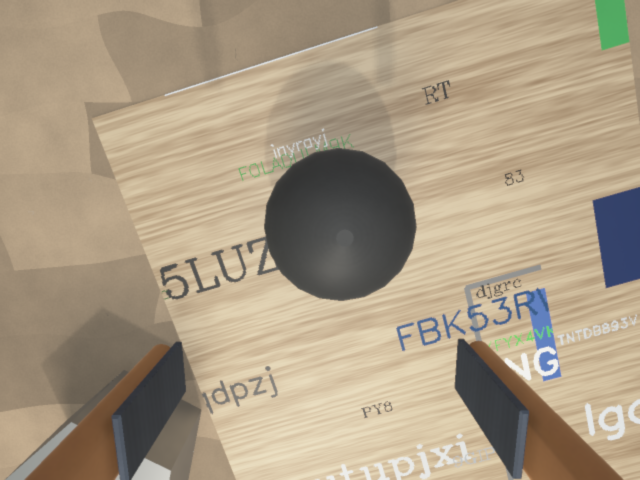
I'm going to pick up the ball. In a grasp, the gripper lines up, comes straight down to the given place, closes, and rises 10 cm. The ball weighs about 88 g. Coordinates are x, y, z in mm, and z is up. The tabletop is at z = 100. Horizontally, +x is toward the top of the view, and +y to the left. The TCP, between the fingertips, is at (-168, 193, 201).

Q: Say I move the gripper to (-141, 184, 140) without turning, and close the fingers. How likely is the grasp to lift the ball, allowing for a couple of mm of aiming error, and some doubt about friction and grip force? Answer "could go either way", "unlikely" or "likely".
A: likely
